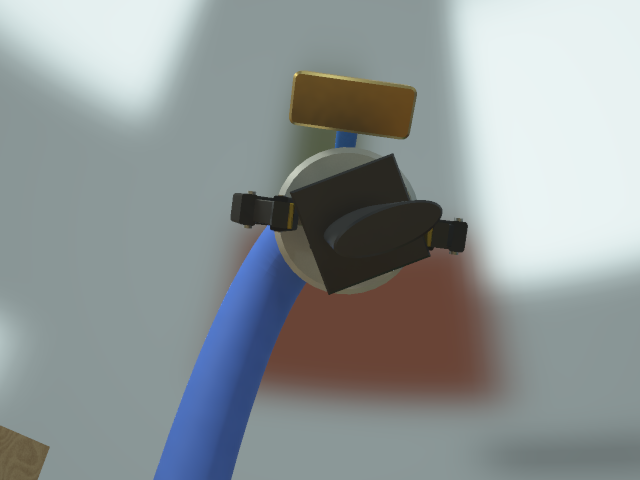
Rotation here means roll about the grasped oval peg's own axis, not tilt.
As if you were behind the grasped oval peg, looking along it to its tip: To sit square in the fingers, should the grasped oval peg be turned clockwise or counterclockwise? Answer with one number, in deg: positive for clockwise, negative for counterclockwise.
-28
